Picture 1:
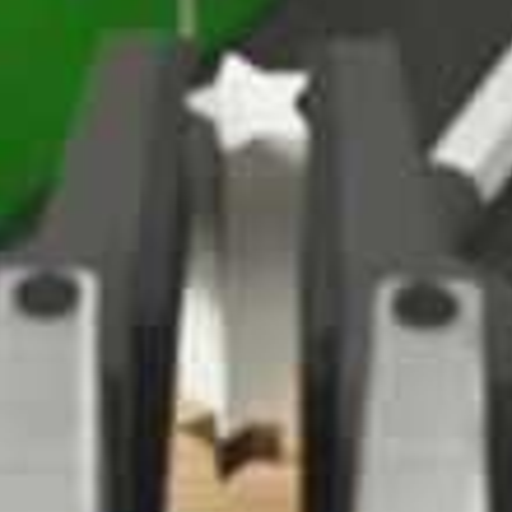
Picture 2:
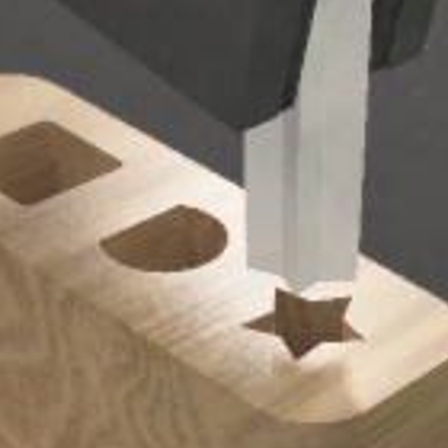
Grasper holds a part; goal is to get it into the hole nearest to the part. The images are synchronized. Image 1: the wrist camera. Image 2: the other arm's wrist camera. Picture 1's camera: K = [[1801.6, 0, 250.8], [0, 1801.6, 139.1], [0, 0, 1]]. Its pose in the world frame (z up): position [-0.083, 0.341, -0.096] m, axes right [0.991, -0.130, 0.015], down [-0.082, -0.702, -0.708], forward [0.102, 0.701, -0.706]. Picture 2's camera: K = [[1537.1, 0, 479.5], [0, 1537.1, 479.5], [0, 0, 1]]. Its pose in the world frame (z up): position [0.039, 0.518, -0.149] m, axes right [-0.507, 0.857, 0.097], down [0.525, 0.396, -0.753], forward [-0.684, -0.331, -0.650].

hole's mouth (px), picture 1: (243, 430)
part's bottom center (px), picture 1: (244, 393)
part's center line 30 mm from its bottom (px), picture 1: (248, 174)
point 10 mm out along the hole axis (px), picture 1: (244, 367)
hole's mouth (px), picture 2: (306, 321)
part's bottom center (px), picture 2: (304, 264)
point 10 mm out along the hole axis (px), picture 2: (308, 238)
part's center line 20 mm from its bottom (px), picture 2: (308, 79)
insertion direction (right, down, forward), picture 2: [-0.10, 0.75, 0.65]
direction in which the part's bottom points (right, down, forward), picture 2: [-0.10, 0.75, 0.65]
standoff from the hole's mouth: 6.6 mm
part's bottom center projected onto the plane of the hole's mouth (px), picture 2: (302, 319)
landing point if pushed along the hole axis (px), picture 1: (243, 434)
